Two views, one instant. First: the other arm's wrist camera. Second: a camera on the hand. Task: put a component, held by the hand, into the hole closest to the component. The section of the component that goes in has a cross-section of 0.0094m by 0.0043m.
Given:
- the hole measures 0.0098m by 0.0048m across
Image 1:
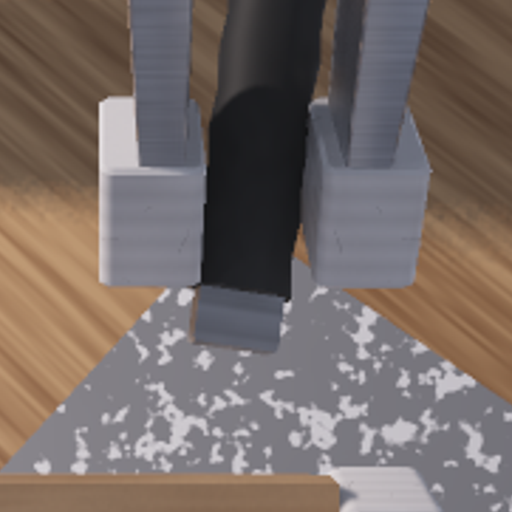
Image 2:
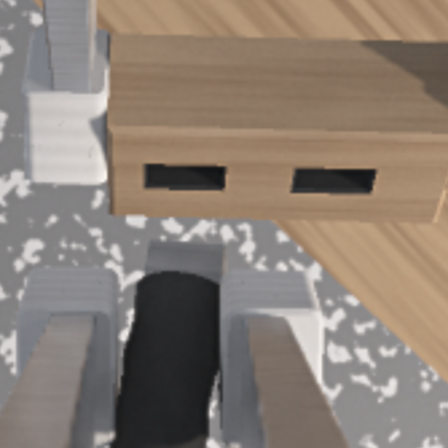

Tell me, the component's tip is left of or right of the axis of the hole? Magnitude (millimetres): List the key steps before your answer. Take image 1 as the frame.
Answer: Tip at [232, 347], hole at [235, 475]
Gap along the axis ≈ 13.9 mm
Pushed straight in, it lands at [232, 475]
Its miss has a component of 2.3 px left
Scale that way ≈ 9.14 px/mm
Offset = 2.3 / 9.14 = 0.3 mm
So: Left, 0.3 mm
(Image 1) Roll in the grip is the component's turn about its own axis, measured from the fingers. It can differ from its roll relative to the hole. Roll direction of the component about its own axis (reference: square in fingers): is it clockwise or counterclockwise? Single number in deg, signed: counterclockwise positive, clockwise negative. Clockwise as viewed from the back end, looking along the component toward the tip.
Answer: 6
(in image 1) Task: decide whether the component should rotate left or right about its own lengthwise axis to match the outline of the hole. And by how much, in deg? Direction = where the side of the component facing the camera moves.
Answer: Left, 7°
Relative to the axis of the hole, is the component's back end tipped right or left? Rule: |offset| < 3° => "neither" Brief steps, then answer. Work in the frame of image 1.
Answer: Tip at [232, 347]
30 mm back along its center line: [266, 81]
If it were straight, that would be at [230, 77]
The difference has a component of 35.8 px right
At about 9.07 px/mm, that's 35.8 / 9.07 = 3.9 mm
Its back end leans asin(3.9 / 30) = 7° that way, so its tip points left
So: Right
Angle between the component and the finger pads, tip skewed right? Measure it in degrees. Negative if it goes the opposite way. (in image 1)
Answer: -8
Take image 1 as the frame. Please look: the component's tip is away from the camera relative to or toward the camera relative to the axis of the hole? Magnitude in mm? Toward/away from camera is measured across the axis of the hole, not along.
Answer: Toward, 4.0 mm
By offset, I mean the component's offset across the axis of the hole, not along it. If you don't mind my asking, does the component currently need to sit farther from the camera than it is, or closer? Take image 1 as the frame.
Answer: farther
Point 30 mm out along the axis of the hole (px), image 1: [233, 207]
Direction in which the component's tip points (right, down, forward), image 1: [-0.13, 0.99, -0.09]
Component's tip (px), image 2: [189, 250]
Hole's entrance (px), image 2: [184, 177]
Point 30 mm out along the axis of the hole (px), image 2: [182, 382]
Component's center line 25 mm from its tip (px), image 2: [158, 436]
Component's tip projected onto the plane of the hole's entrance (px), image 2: [189, 160]
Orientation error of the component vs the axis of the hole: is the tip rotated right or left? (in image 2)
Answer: Right
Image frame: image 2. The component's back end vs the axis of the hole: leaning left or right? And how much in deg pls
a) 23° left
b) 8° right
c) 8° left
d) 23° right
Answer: c
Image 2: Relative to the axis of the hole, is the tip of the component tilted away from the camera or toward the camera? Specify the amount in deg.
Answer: Toward, 1°
